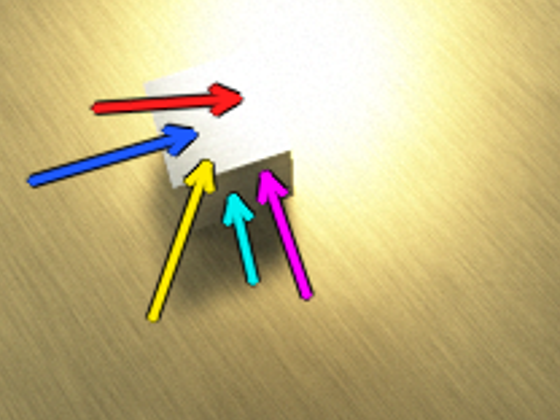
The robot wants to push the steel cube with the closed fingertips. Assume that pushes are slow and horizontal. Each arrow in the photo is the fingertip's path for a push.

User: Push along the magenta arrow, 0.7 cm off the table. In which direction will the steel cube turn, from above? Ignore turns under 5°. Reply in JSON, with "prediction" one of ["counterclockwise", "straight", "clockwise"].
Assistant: {"prediction": "counterclockwise"}
